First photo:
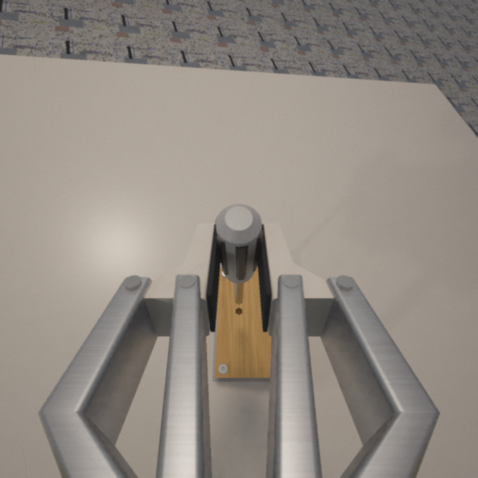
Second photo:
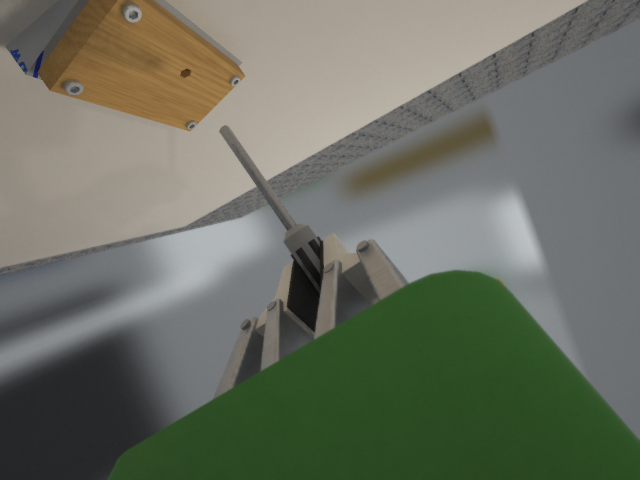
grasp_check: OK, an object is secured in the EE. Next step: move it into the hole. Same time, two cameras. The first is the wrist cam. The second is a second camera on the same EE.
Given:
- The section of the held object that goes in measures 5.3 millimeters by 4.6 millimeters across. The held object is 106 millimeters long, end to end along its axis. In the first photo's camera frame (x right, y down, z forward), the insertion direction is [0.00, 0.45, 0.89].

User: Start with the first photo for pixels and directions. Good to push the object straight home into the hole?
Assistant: Yes. It's lined up and straight, so push it straight in.
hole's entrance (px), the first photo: [239, 311]
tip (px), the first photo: [238, 301]
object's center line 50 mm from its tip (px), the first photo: [238, 276]
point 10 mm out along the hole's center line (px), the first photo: [238, 308]
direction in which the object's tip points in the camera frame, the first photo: [0.00, 0.45, 0.89]
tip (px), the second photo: [223, 128]
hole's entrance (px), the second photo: [185, 73]
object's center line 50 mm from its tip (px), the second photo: [281, 213]
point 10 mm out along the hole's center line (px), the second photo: [197, 90]
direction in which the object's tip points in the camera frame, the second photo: [-0.57, -0.82, 0.04]
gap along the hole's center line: 33 mm
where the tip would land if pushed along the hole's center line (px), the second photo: [185, 73]
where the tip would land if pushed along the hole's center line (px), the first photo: [239, 311]
